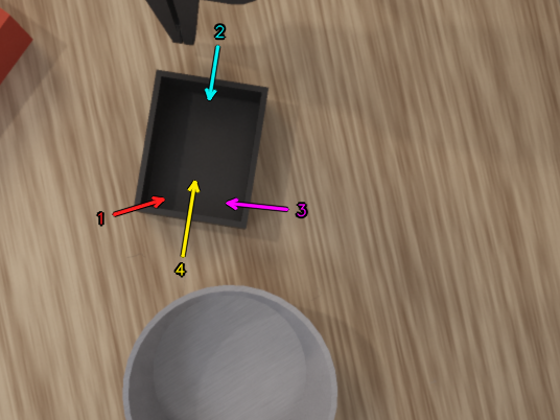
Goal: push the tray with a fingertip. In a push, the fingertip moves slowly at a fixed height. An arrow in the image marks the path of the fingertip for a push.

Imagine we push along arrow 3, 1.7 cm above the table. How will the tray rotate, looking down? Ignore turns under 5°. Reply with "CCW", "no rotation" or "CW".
CW
